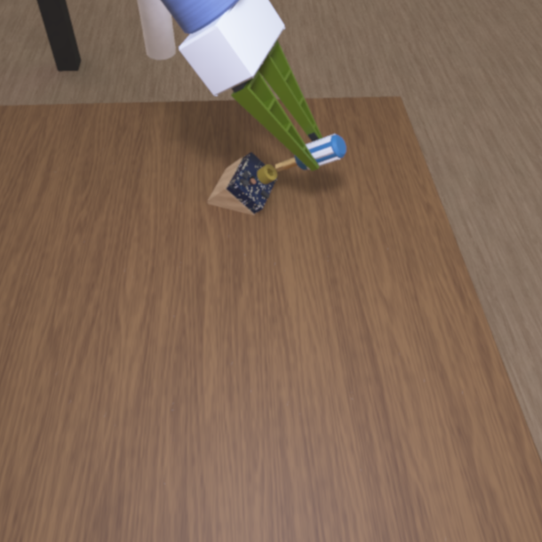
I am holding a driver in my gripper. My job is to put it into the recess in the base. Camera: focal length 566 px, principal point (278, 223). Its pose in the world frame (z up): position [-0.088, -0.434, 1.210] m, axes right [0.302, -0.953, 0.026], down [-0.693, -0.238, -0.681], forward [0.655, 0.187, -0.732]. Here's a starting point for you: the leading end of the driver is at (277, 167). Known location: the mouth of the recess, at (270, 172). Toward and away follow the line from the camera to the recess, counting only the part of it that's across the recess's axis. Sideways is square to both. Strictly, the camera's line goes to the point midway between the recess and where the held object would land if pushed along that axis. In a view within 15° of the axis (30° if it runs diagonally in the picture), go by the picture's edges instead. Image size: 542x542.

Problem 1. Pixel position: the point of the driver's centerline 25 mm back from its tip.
(295, 161)
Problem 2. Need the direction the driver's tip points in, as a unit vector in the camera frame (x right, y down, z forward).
[-0.78, 0.22, 0.59]
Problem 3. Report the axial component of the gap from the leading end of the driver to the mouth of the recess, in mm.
14.1
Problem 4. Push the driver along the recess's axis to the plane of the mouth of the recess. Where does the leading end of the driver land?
(269, 173)
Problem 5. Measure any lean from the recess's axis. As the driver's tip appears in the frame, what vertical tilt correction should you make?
Tip tilted down
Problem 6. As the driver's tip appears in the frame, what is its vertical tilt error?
Tip tilted up
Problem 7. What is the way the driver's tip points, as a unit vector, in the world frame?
[0.00, 0.80, -0.60]
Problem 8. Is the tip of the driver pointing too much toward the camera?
Yes
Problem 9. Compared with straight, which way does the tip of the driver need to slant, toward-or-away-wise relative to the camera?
Away from the camera
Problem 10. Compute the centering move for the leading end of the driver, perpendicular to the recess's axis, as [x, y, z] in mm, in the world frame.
[2.9, -0.7, -0.6]
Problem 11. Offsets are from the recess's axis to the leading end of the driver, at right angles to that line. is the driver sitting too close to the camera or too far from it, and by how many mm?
too close to the camera, 3.0 mm
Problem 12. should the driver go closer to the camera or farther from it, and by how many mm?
farther from the camera, 3.0 mm
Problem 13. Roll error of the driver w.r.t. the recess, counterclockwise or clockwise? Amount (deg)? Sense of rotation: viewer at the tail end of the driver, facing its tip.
Unclear from this view: somewhere between 12° clockwise and 31° counterclockwise. A closer look or another angle would help.
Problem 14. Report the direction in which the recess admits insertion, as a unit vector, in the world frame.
[0.00, 0.66, -0.75]
